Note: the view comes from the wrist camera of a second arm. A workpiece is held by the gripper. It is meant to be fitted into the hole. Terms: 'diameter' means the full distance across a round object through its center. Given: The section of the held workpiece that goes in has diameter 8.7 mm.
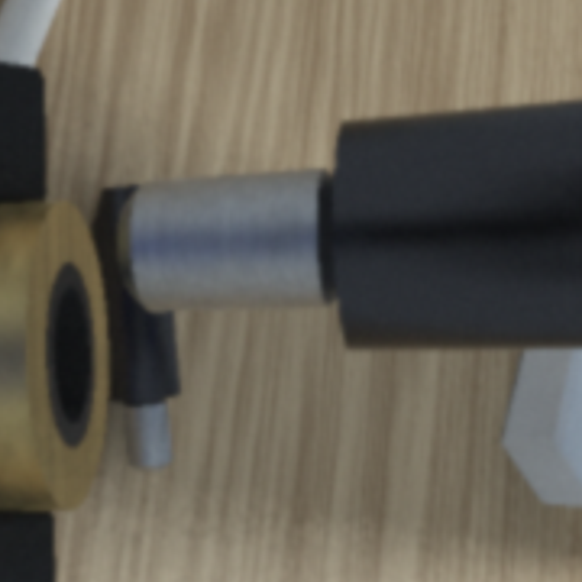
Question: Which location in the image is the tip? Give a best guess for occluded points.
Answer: (131, 247)
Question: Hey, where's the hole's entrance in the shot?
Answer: (72, 355)
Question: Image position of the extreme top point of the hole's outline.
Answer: (69, 286)
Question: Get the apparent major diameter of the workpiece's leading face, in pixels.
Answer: 90
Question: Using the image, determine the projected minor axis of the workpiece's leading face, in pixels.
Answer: 27
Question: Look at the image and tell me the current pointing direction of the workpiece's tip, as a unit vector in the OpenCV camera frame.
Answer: [-0.92, 0.02, 0.40]
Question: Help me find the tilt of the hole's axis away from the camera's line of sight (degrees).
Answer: 74.7
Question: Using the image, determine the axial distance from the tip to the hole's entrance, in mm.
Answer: 4.4
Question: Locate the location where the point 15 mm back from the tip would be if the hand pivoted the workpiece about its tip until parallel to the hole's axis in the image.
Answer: (365, 235)
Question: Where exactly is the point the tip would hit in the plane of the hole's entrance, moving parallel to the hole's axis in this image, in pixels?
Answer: (68, 250)
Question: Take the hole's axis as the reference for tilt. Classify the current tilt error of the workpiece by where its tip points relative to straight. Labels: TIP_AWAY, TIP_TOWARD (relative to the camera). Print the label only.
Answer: TIP_AWAY
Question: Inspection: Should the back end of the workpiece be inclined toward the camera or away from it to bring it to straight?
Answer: The back end should be inclined 5.3° away from the camera.
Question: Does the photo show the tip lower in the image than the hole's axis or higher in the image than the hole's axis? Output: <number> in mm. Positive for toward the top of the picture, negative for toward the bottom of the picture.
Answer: 7.2
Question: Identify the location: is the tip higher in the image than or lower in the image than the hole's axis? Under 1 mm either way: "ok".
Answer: higher
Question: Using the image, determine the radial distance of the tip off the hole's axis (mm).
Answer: 7.2
